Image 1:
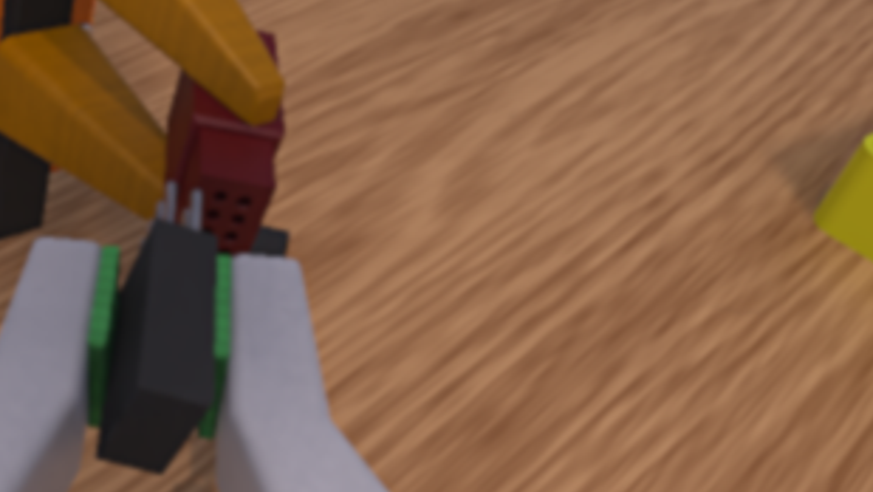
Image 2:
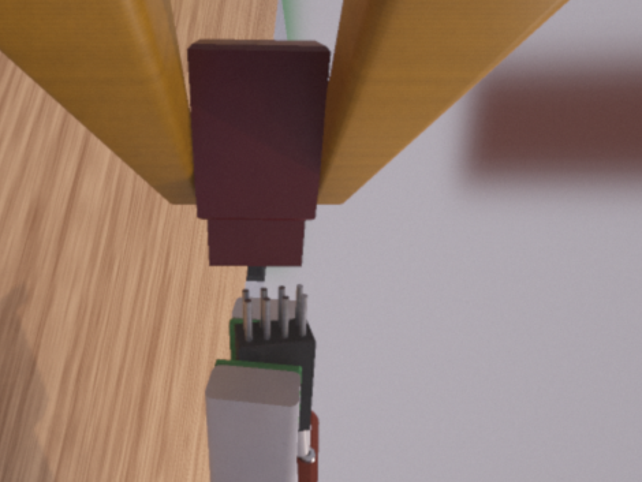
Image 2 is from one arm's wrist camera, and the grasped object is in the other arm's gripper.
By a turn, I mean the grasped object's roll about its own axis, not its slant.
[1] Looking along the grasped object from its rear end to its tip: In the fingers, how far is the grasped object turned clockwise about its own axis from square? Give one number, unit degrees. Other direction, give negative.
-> 16.6
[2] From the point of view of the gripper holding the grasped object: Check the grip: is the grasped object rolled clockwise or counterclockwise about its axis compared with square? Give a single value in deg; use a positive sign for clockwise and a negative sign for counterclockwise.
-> 16.6
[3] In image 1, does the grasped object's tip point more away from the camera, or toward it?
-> Away
